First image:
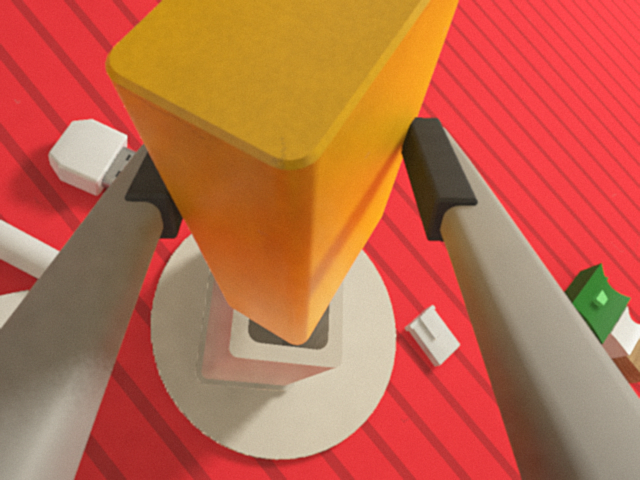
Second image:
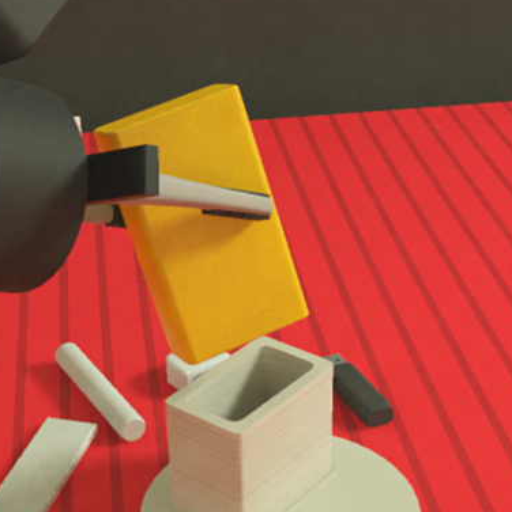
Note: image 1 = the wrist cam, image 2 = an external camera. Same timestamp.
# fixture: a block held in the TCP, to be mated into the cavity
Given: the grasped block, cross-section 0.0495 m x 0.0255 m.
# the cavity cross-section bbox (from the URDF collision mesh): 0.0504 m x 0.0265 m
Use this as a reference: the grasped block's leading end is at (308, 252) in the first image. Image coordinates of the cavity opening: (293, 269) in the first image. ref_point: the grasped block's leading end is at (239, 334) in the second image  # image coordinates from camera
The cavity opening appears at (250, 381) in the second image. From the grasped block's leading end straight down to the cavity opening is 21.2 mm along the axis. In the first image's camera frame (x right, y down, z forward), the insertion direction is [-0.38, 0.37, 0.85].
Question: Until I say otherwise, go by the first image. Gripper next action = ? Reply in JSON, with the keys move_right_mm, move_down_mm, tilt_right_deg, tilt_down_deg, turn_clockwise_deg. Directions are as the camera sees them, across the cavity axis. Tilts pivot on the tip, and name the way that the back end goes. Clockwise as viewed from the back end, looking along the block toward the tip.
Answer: {"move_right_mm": 2.8, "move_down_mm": -2.4, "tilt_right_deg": 20, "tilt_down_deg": 0, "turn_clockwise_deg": -28}
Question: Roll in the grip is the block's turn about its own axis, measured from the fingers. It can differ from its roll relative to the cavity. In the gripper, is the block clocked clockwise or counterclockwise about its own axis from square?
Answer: Clockwise
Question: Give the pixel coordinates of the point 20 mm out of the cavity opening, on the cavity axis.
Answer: (315, 248)
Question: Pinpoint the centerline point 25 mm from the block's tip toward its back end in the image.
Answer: (309, 213)
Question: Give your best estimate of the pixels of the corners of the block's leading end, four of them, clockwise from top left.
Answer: (314, 172), (383, 208), (300, 346), (225, 301)
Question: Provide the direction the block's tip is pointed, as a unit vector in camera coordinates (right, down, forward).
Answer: [-0.04, 0.40, 0.92]
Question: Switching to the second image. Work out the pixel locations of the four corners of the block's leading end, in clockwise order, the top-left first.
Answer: (171, 352), (284, 304), (309, 316), (191, 366)
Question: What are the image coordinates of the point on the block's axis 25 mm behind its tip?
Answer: (219, 272)
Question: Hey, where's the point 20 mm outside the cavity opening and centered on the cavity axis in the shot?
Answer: (249, 336)
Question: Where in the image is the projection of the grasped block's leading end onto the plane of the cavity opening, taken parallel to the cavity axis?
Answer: (241, 382)
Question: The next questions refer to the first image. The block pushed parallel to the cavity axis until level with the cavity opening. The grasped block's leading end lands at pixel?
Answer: (285, 275)
